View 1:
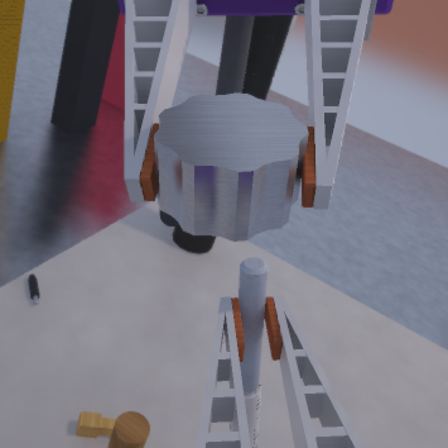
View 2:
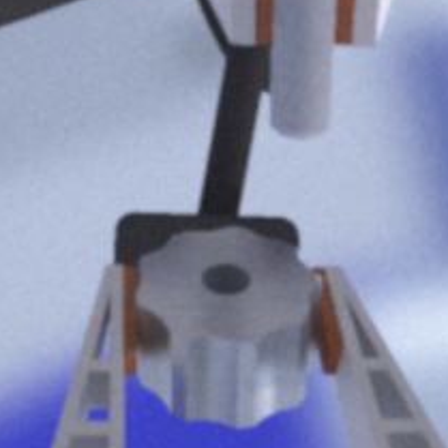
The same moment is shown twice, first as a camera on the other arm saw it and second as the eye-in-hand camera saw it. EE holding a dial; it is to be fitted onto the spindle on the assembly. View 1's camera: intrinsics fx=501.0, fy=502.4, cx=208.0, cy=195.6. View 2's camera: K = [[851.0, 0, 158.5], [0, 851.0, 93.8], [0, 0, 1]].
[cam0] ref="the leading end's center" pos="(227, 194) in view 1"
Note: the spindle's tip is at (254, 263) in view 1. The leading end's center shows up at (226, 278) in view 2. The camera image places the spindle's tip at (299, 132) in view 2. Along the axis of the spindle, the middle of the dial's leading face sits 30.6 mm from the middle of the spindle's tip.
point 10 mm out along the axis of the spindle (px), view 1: (256, 232)
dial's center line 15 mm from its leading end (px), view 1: (230, 135)
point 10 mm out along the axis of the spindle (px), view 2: (296, 203)
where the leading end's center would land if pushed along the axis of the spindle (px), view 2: (229, 96)
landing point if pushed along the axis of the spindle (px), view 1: (223, 305)
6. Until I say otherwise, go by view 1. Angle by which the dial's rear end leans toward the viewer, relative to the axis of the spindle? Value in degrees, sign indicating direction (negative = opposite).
11
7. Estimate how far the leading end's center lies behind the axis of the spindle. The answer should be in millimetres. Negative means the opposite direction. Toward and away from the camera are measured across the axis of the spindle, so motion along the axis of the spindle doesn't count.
-19.1
